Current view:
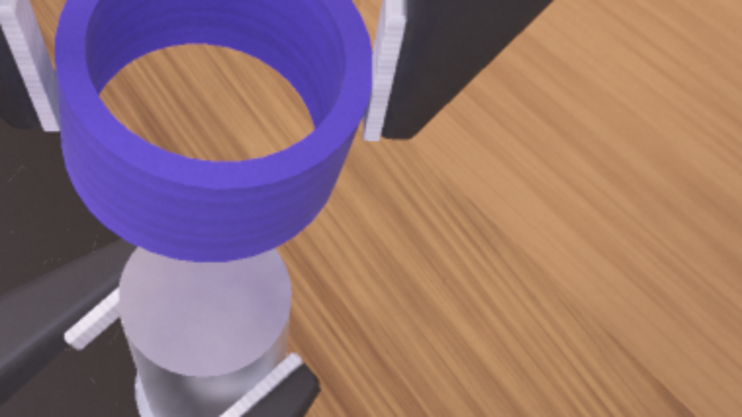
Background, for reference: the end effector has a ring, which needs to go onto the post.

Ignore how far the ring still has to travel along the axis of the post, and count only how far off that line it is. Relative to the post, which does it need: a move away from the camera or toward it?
toward

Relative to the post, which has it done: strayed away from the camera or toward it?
away

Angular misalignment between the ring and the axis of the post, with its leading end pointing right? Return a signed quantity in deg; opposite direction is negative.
-7

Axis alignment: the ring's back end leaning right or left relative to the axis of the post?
right

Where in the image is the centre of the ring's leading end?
[203, 136]

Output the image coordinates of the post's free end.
[204, 293]

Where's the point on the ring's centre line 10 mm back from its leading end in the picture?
[210, 92]

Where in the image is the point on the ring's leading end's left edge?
[61, 141]

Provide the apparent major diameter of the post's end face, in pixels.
173

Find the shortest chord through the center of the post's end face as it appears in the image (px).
159

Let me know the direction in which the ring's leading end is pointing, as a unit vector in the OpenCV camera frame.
[-0.11, 0.47, 0.88]

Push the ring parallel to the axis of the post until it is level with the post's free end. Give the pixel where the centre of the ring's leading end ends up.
[212, 232]
